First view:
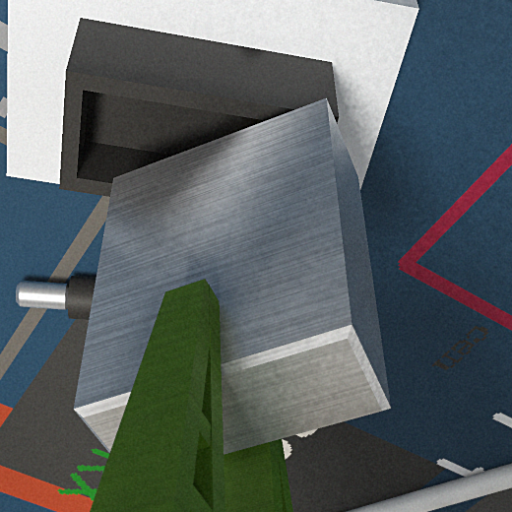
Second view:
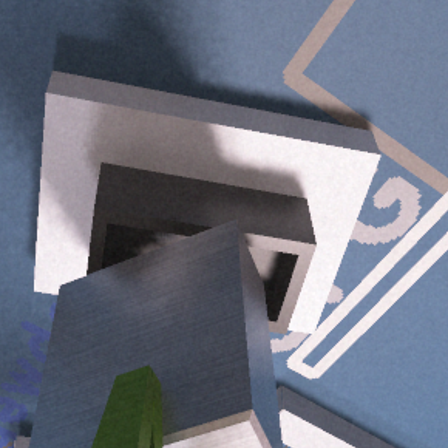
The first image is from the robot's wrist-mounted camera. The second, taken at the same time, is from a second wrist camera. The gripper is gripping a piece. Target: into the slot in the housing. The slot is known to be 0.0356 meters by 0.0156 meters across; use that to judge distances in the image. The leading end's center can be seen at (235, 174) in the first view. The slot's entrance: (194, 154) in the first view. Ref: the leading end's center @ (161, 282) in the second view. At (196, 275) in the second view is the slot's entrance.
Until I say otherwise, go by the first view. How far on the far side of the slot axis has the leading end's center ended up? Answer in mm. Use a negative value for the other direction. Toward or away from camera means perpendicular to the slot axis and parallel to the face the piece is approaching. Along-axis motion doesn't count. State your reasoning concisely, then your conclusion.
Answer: The first view: leading end at (235, 174), slot at (194, 154)
The second view: leading end at (161, 282), slot at (196, 275)
Let g be the gap along the axis, d the offset away from the first view's camera, and s the offset to the right in the first view
s ≈ 6.5 mm
In the first view it looks 2.5 mm out along the axis: 0.54 g + 0.84 d - 0.03 s = 2.5
In the second view it looks 1.1 mm out along the axis: 0.55 g - 0.83 d - 0.07 s = 1.1
Solving: g = 3.9 mm, d = 0.7 mm
Answer: 0.7
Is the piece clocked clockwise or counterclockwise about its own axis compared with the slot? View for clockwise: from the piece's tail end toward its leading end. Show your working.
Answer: Across its leading end, its midline runs from (141, 208) to (336, 137)
Matched to the slot, that would run from (129, 157) to (339, 190)
So it's rolled about 34° counterclockwise
Answer: Counterclockwise
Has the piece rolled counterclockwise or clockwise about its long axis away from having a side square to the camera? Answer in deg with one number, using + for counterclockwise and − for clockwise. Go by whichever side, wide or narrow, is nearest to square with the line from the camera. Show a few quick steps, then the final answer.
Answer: Across its leading end, its midline runs from (141, 208) to (336, 137)
Square to the camera, that would run from (129, 172) to (342, 176)
So it's rolled about 24° counterclockwise
Answer: 24
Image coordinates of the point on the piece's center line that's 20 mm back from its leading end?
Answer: (234, 255)
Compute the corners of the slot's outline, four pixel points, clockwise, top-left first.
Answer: (82, 90), (317, 129), (295, 211), (76, 177)
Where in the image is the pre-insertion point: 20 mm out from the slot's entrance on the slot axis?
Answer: (189, 232)
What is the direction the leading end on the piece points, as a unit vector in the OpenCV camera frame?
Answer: [0.00, -0.72, 0.70]
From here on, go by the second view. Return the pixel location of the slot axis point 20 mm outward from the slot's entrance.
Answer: (197, 340)
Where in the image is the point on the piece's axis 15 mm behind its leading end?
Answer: (160, 332)
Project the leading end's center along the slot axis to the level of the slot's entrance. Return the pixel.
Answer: (162, 270)
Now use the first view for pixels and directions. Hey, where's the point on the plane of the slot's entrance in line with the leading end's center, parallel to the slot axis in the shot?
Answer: (236, 160)
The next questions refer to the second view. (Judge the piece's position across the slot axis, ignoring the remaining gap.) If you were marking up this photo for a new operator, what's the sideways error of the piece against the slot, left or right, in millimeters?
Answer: Left, 6.4 mm
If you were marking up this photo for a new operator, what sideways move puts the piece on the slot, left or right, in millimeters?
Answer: Right, 6.4 mm
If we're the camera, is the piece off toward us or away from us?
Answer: toward us
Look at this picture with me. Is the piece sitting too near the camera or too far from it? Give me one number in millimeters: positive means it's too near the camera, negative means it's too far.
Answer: +1.0 mm
